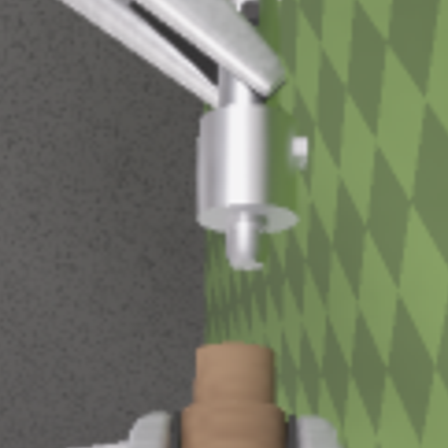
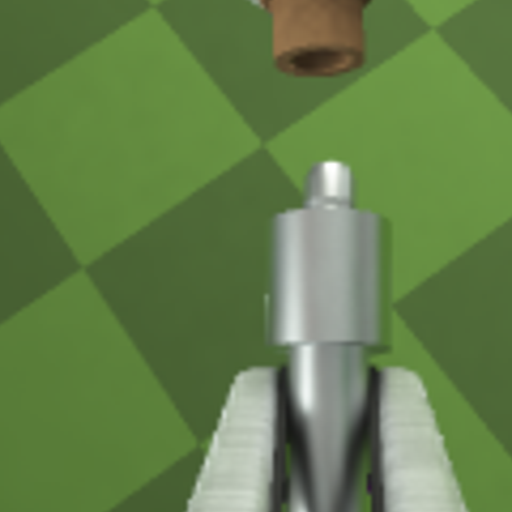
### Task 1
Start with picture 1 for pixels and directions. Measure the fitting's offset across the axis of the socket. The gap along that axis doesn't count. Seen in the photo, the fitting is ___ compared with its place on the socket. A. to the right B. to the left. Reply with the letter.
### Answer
A
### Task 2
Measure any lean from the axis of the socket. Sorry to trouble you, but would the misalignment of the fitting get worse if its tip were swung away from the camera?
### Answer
Yes
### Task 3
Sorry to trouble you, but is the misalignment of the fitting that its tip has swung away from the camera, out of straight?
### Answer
Yes
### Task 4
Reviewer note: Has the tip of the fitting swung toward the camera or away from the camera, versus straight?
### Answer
The tip has swung 4° away from the camera.
